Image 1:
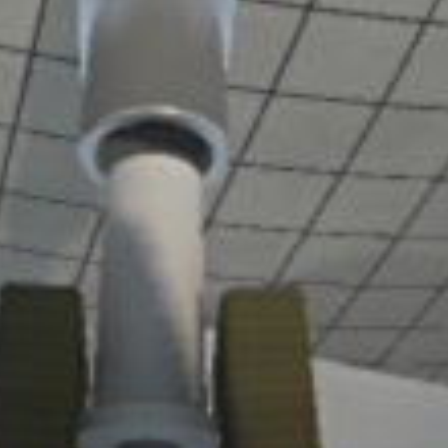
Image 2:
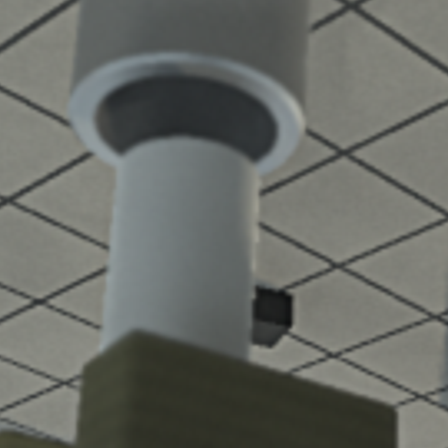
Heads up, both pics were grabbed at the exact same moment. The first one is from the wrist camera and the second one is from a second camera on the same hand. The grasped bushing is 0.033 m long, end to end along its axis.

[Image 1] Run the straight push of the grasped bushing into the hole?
Yes. It's lined up and straight, so guide it straight in.
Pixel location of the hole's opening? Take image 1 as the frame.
(153, 158)
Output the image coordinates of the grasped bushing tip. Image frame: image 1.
(153, 182)
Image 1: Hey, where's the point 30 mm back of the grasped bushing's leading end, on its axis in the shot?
(149, 418)
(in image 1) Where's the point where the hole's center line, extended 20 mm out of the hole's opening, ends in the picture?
(151, 301)
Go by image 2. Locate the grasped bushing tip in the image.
(188, 177)
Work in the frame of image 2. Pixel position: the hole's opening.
(186, 127)
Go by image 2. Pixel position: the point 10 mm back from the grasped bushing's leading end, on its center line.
(179, 297)
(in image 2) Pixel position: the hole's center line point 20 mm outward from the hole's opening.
(167, 370)
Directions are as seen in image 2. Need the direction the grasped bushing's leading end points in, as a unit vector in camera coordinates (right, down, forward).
[0.04, -0.92, 0.38]
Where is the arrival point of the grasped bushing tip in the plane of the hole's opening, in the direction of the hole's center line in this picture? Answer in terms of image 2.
(192, 130)
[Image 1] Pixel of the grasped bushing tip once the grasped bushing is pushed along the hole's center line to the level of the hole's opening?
(153, 155)
